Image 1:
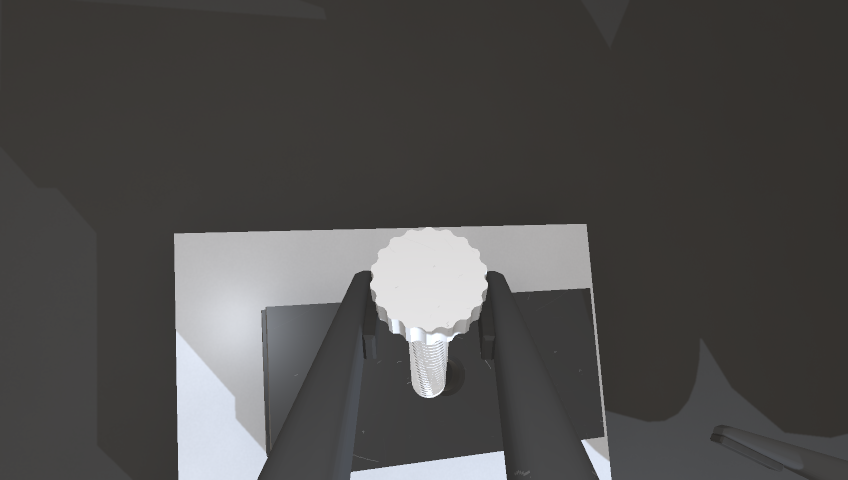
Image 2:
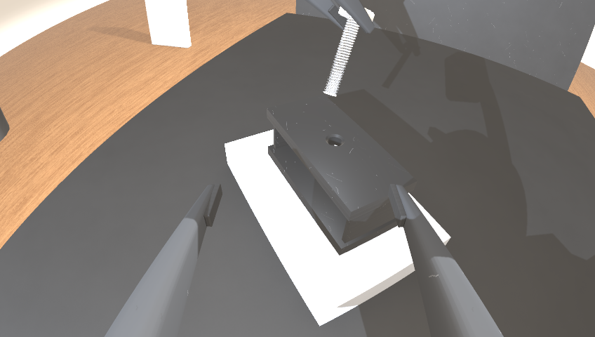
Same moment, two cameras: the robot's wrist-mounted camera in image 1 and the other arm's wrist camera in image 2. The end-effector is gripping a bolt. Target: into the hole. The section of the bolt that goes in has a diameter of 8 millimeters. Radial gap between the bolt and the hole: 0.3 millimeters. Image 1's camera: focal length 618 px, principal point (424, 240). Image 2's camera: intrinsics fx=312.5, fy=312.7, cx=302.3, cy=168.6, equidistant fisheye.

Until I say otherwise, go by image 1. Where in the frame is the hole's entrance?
(446, 375)
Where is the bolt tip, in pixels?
(428, 381)
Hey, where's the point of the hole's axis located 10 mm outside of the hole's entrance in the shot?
(458, 378)
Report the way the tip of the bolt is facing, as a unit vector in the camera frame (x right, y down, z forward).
[0.01, 0.53, 0.85]
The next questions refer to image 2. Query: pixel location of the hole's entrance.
(335, 139)
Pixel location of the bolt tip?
(329, 94)
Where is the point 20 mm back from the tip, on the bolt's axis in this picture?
(341, 60)
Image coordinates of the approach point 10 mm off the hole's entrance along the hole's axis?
(337, 125)
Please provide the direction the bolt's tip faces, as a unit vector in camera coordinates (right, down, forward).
[-0.30, 0.91, 0.30]
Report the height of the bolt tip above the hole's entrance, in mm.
23.0
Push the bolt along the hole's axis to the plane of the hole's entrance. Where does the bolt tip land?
(325, 128)
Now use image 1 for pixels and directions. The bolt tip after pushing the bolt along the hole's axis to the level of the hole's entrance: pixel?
(403, 374)
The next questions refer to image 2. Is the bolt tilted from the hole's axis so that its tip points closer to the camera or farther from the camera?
Closer
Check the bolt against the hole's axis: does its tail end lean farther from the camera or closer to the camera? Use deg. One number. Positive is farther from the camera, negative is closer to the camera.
27
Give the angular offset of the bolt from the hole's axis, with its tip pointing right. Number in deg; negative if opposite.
-11
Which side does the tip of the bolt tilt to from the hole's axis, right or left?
Left
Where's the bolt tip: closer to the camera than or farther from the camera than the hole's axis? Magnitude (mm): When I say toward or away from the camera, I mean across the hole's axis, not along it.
10.3 mm farther
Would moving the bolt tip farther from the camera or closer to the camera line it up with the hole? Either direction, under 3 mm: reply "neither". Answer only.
Closer
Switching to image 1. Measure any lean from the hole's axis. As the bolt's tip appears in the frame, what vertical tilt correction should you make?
Tip tilted up
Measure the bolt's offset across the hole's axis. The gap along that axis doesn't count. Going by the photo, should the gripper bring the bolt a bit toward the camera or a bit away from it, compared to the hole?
A bit away from the camera, 11.7 mm.
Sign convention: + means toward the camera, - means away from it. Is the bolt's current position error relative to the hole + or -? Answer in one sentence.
The error is +.
